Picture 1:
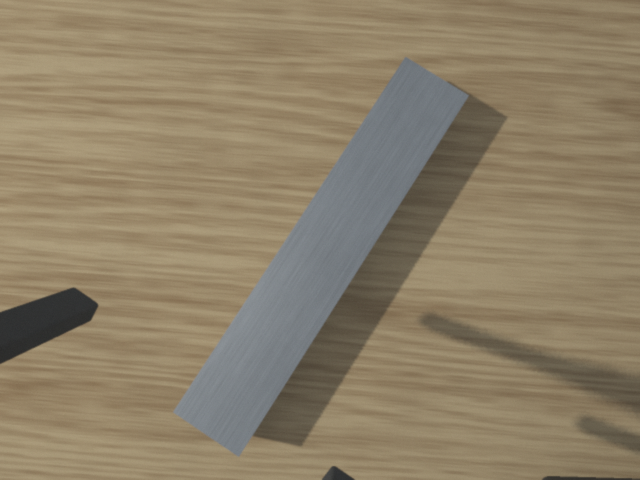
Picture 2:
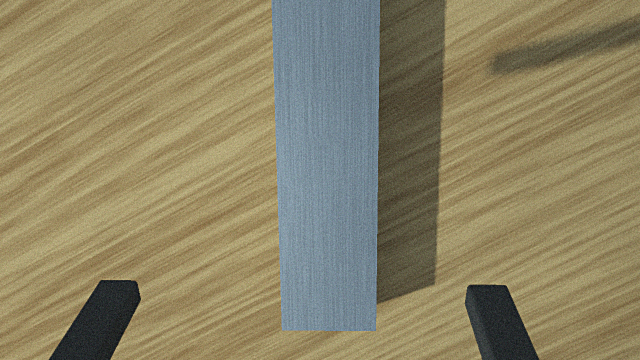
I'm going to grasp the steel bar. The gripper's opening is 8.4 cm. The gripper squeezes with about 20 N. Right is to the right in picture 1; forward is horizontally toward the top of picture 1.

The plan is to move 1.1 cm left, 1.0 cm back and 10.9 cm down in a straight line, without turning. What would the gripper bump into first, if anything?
The table
